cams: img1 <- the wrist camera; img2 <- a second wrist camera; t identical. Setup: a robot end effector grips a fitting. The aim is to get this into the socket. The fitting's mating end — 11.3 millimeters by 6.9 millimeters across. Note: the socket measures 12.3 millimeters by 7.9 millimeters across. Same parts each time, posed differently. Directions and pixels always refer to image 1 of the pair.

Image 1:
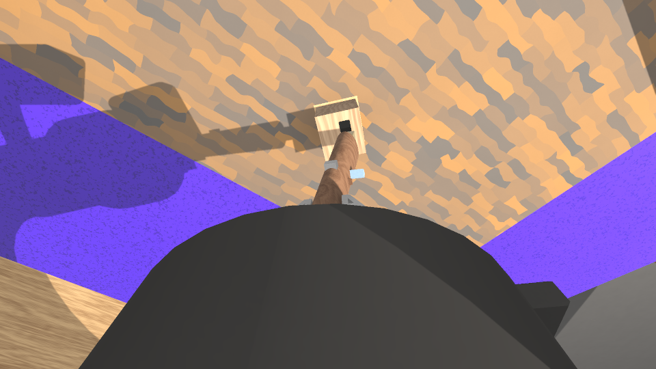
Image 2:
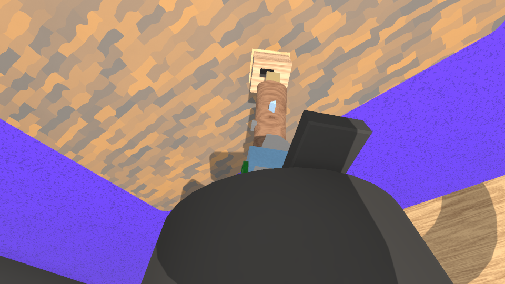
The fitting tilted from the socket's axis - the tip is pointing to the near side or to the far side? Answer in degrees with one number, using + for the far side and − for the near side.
4.1
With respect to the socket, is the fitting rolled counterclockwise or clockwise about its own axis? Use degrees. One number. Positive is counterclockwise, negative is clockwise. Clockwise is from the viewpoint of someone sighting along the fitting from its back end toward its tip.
-0.8
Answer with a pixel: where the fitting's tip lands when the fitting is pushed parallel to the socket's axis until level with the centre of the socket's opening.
[349, 134]

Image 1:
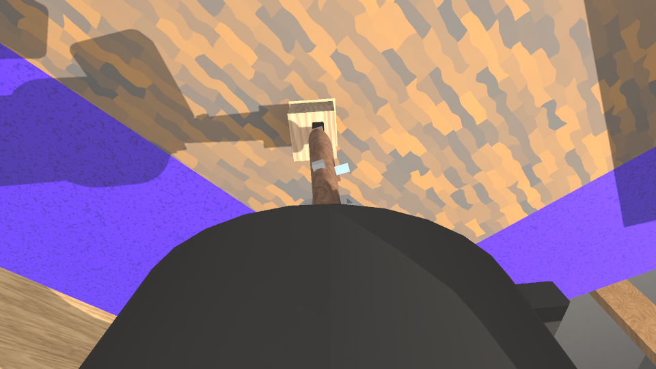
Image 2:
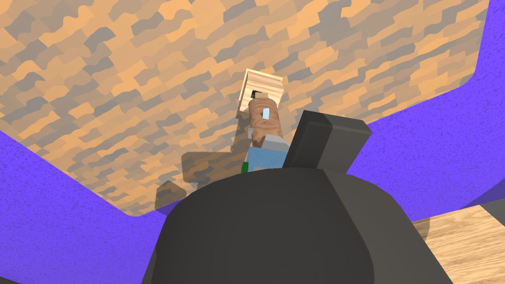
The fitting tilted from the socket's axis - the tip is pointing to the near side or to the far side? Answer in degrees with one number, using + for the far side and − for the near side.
0.0
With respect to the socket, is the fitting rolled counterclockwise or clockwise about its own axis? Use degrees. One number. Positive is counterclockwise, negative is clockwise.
12.2
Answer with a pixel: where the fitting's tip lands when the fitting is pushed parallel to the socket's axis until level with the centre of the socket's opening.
[319, 134]

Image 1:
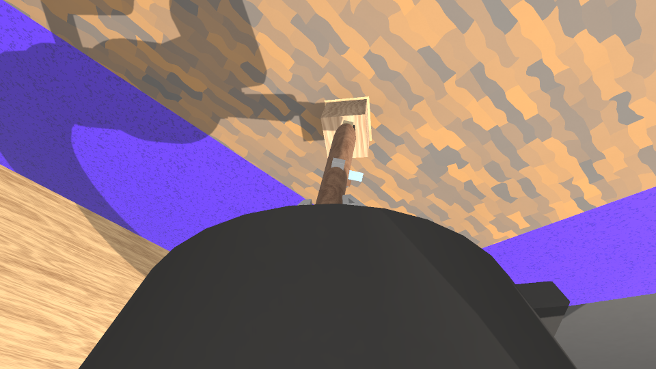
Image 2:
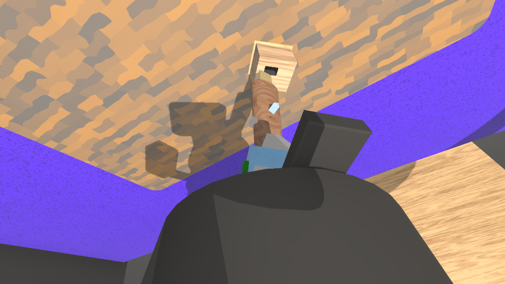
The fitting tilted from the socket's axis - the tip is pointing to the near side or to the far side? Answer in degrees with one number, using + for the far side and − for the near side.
6.1
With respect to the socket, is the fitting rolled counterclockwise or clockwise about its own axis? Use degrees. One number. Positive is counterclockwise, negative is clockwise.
-17.1
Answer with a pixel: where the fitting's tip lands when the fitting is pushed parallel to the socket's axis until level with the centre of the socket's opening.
[348, 122]

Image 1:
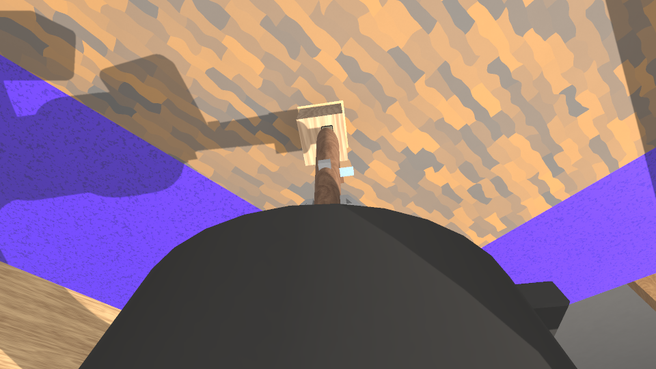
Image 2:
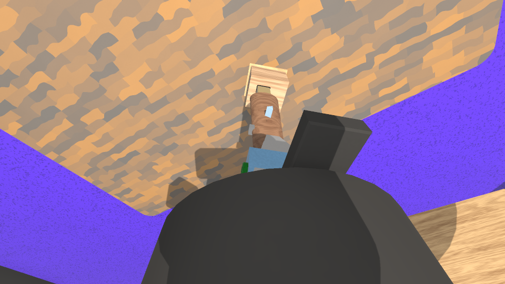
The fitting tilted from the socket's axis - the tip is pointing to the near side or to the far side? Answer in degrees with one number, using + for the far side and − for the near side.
0.0
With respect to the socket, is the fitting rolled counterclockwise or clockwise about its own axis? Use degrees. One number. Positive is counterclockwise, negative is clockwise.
0.0
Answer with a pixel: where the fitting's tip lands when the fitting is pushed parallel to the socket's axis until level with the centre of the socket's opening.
[327, 134]

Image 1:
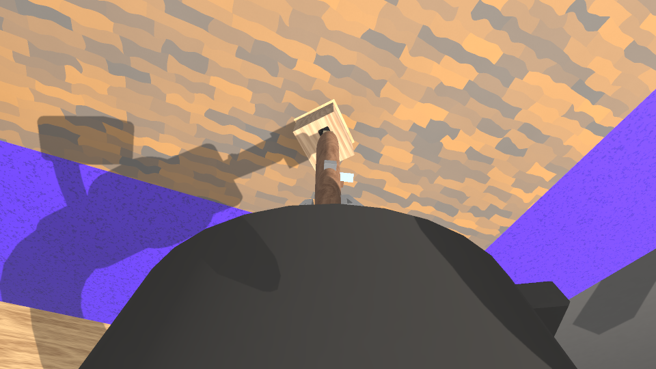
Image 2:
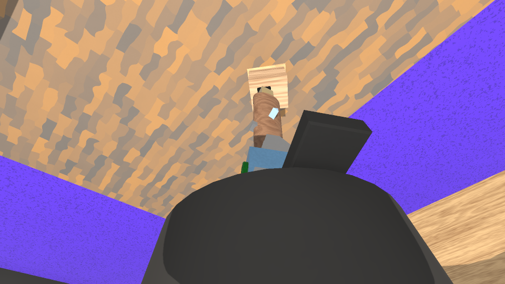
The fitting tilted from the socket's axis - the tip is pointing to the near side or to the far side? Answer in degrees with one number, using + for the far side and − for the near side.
1.5
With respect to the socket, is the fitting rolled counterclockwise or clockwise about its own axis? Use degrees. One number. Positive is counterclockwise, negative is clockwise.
-32.3
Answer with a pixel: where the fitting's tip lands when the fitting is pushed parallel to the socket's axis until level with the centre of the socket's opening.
[327, 138]
